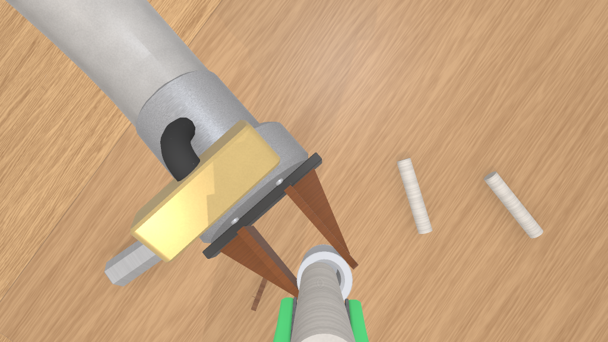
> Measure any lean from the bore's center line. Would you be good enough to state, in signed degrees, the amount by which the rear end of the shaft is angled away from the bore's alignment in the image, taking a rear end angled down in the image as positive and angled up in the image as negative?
+3°

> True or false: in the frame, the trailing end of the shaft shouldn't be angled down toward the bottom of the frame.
True

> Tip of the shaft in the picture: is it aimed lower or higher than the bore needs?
higher

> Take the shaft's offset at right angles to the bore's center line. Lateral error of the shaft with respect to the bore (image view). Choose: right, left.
Left

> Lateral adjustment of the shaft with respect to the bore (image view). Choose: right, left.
Right

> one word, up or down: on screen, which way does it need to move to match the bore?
down
